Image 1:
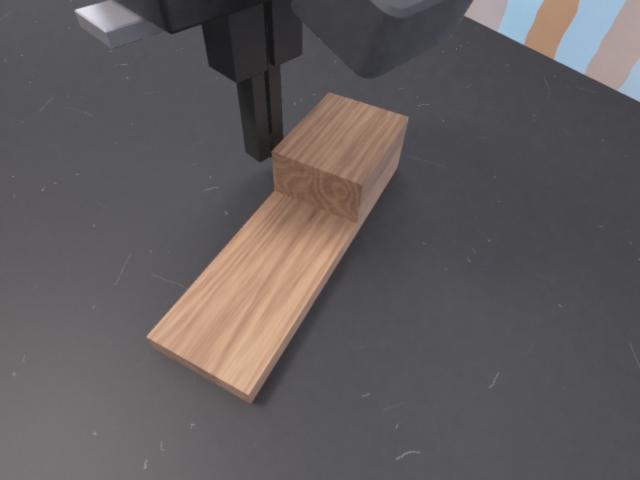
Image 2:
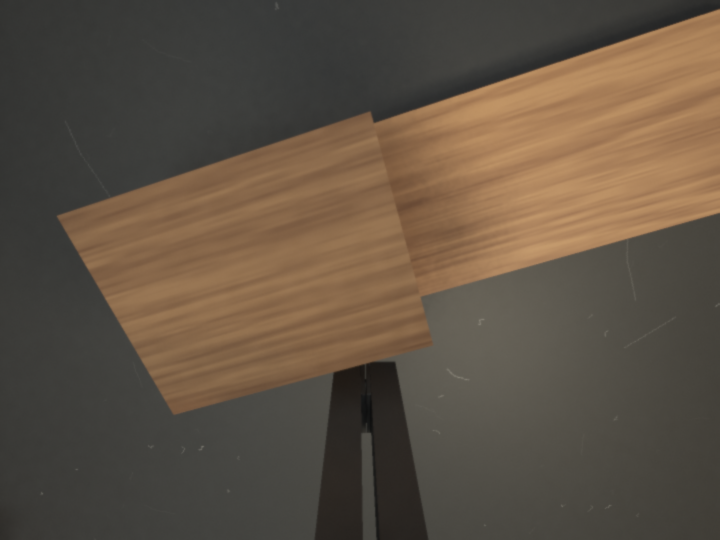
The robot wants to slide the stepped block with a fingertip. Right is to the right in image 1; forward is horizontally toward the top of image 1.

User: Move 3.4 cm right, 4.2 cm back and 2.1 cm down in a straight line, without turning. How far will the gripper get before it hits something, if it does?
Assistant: About 1.2 cm
